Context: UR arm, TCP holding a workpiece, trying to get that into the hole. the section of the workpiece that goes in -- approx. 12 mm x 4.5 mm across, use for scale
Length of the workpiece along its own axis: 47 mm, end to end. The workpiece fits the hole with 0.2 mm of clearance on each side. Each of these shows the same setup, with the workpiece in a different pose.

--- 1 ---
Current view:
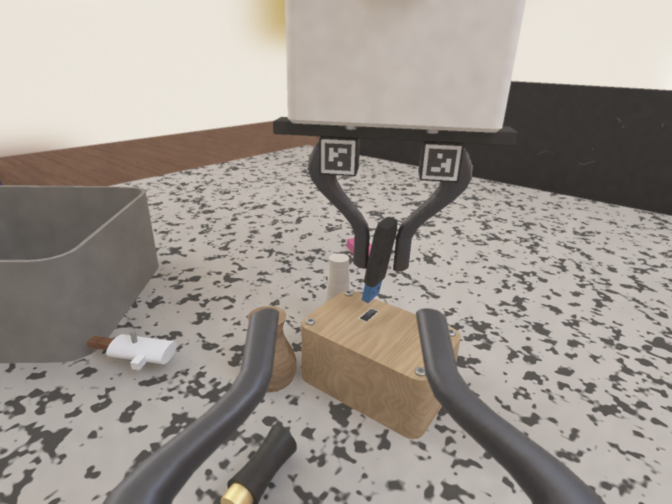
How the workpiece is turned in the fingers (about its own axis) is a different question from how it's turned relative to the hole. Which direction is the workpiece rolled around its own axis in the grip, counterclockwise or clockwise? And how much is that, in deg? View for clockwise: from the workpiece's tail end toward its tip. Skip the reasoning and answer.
Clockwise, 27°

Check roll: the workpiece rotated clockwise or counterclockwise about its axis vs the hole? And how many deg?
Counterclockwise, 1°

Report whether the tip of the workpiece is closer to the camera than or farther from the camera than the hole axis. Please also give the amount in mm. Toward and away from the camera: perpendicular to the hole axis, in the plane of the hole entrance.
Farther, 2.2 mm

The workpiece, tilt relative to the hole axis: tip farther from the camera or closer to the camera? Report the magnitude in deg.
Farther, 9°

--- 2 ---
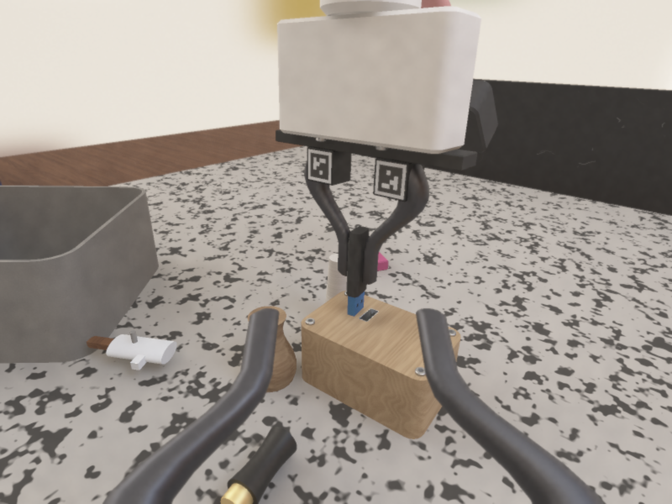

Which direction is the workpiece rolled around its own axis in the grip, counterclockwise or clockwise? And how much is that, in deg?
Counterclockwise, 11°

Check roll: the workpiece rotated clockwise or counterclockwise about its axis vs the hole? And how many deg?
Counterclockwise, 7°

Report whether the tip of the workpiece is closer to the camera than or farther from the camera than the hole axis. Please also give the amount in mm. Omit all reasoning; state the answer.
Farther, 1.0 mm

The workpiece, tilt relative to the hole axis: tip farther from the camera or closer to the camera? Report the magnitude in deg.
Closer, 3°

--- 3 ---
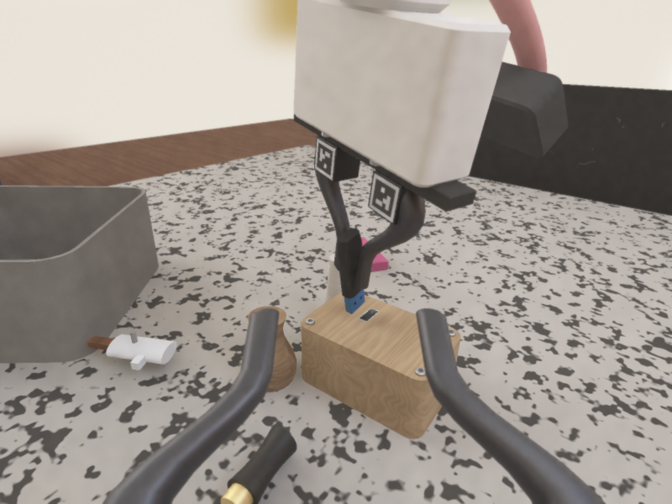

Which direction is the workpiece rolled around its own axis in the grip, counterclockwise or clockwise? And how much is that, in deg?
Counterclockwise, 16°

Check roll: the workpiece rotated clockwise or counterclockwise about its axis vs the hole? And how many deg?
Clockwise, 5°

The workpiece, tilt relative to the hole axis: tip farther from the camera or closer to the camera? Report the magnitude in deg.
Farther, 12°
